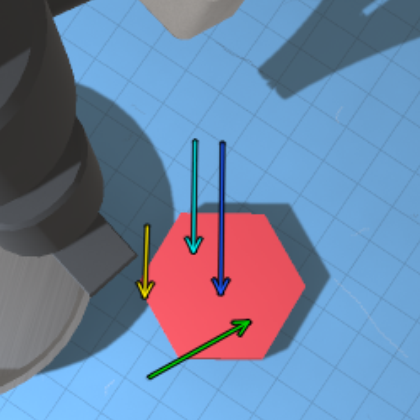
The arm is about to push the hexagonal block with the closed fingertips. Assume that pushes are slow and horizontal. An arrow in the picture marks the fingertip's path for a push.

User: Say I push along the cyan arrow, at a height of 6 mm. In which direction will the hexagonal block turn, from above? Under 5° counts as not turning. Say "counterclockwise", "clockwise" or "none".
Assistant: counterclockwise
